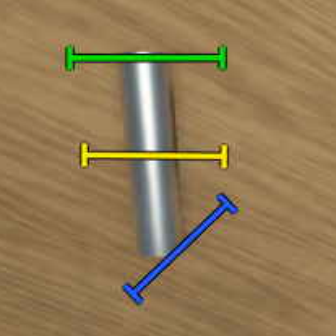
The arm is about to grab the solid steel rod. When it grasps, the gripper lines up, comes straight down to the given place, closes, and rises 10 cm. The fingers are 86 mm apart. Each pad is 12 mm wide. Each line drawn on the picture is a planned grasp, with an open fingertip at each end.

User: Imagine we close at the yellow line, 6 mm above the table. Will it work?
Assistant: Yes.
